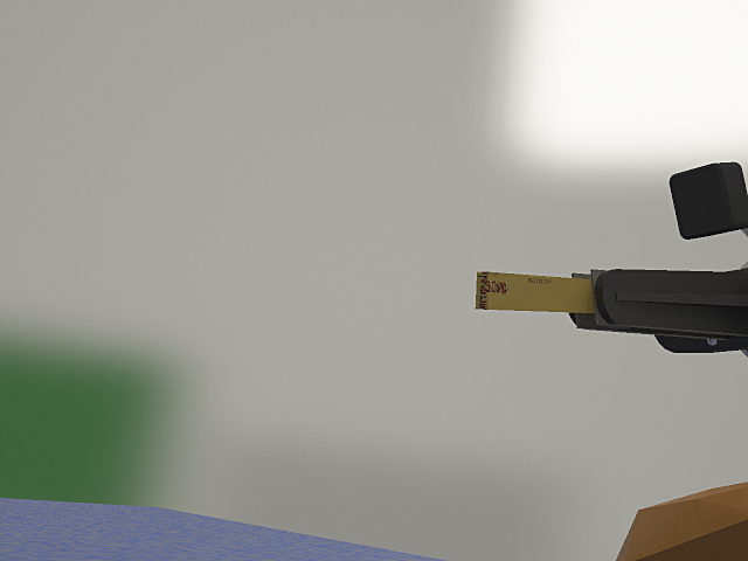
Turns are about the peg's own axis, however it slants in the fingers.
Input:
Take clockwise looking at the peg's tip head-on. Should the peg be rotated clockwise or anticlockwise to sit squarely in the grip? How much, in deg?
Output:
Anticlockwise, 10 degrees
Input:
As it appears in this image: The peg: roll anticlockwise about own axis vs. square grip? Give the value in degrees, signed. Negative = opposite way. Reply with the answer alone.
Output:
-10
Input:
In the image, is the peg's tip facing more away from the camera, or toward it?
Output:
Toward
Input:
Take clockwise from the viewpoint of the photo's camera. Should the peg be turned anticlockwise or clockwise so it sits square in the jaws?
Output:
Anticlockwise
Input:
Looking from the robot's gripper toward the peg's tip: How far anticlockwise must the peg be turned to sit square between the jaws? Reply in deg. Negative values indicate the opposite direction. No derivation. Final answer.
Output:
-10
